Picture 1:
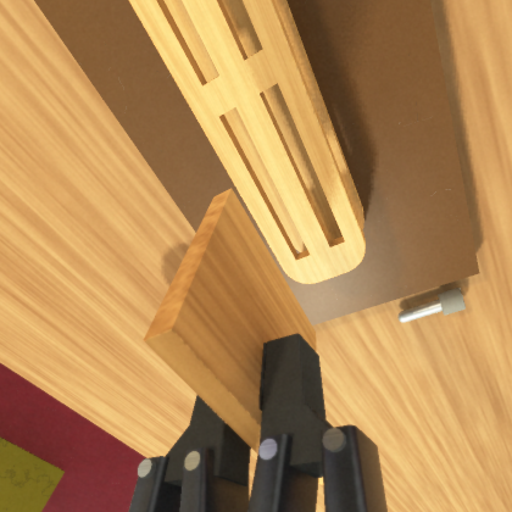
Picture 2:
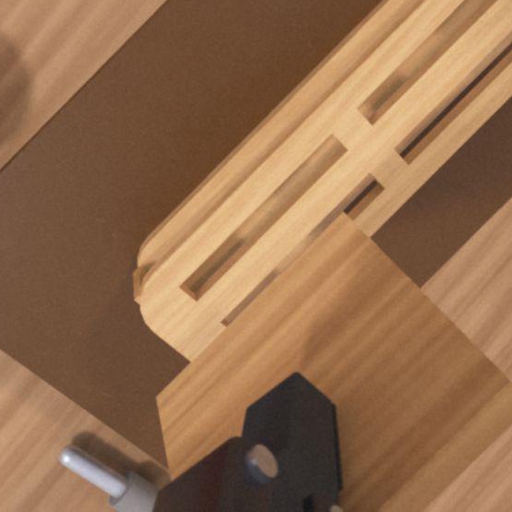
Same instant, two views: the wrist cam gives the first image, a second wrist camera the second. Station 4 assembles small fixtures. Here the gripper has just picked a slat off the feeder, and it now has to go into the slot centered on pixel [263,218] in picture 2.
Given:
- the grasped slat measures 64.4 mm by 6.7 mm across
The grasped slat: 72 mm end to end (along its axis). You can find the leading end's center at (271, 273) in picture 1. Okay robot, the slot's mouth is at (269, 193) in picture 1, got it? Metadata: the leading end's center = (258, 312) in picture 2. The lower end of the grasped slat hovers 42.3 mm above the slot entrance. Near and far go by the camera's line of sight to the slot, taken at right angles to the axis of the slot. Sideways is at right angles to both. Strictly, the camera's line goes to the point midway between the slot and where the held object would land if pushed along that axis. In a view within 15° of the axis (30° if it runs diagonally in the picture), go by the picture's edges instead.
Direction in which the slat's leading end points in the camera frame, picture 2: [-0.28, -0.31, 0.91]
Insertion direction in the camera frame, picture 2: [-0.23, -0.25, 0.94]

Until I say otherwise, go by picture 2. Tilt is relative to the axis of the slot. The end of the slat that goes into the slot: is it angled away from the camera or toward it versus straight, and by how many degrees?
Toward the camera, 5°

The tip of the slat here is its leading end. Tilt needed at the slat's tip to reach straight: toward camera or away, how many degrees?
Away, 5°
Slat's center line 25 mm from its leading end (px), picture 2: (286, 368)
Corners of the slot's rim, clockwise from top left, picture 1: (218, 116), (235, 107), (310, 255), (296, 260)
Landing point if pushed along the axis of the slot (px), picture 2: (232, 252)

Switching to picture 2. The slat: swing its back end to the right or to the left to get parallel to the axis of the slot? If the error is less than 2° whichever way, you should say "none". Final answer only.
none

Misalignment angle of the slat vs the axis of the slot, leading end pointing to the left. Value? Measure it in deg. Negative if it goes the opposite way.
1
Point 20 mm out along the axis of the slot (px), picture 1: (262, 214)

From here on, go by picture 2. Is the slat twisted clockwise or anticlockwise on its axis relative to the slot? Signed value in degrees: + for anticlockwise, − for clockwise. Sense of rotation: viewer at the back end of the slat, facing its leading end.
0
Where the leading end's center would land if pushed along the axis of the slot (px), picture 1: (286, 222)

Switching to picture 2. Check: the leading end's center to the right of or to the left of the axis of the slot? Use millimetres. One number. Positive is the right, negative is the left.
-13.2

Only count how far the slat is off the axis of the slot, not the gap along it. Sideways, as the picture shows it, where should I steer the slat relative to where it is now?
Further right
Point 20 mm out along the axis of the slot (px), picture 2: (277, 240)

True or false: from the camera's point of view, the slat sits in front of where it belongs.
False
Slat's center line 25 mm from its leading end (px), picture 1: (266, 313)

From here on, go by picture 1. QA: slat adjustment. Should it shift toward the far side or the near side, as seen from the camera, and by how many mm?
Near side, 9.3 mm

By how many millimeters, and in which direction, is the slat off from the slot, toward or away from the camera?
9.3 mm away from the camera

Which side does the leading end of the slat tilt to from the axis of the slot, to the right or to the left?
Left
